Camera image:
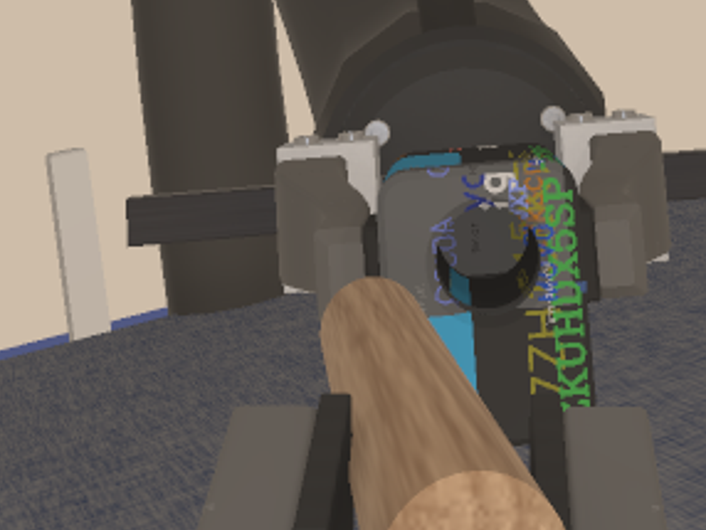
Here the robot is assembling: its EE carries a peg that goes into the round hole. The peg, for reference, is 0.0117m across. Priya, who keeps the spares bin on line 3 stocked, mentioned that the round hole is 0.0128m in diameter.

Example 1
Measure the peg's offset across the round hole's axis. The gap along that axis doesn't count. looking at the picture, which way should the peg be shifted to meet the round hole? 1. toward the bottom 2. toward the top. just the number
2
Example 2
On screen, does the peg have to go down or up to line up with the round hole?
Up
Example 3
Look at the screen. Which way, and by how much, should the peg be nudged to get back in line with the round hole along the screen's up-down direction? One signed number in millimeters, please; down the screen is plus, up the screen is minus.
-6.0 mm
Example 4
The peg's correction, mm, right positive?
13.5 mm
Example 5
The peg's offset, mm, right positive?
-13.5 mm
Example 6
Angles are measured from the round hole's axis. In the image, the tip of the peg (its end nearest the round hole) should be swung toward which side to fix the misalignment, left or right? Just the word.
right
